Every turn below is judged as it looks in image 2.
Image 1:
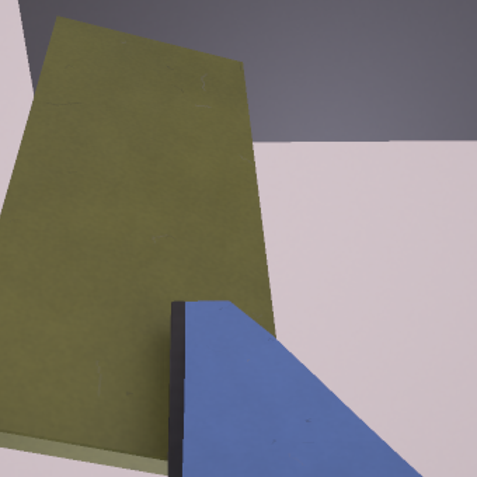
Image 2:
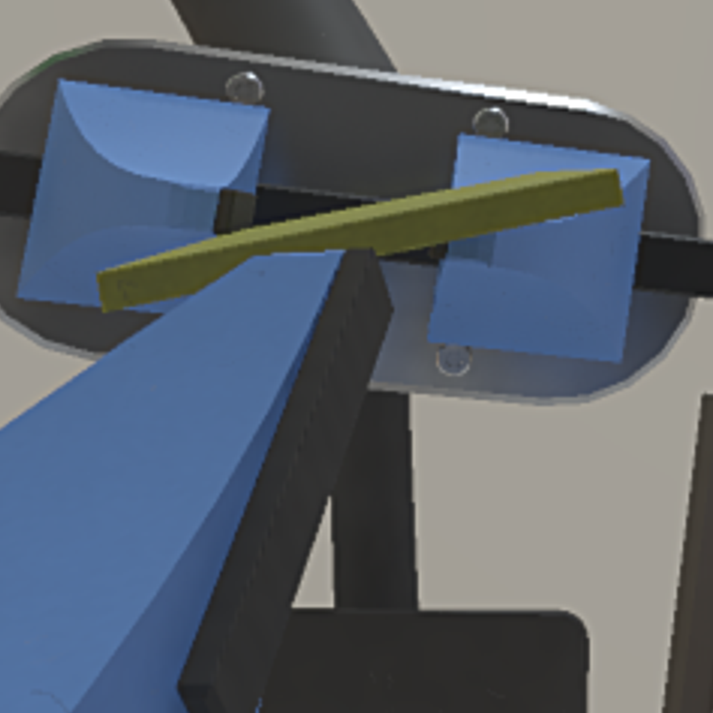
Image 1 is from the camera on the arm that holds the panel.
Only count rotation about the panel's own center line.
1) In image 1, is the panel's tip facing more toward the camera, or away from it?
away

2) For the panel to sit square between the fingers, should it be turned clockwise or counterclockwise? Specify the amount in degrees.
19.0° clockwise

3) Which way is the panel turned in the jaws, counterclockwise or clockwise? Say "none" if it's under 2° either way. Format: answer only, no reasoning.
counterclockwise
